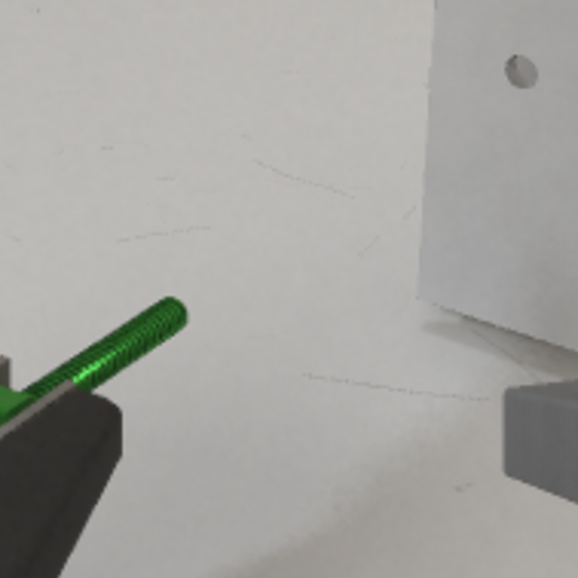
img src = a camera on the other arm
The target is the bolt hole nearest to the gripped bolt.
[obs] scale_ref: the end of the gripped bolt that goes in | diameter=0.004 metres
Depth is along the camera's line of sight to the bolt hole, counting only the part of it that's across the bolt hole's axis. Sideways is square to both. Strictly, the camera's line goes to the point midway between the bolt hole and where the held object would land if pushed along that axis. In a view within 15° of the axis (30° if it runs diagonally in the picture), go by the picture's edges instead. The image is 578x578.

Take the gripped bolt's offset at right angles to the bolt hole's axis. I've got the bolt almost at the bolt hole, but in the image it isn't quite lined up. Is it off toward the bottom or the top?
top
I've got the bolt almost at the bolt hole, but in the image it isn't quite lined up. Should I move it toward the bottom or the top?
bottom
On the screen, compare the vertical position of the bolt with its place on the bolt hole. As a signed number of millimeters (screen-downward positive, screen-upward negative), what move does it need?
+1.6 mm
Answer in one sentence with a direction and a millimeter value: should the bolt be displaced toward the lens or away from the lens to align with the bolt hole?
It should be displaced 1.5 mm toward the lens.
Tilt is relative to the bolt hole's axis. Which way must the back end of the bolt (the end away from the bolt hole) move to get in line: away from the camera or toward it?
Away from the camera
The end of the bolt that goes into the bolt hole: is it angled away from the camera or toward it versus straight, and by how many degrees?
Away from the camera, 11°
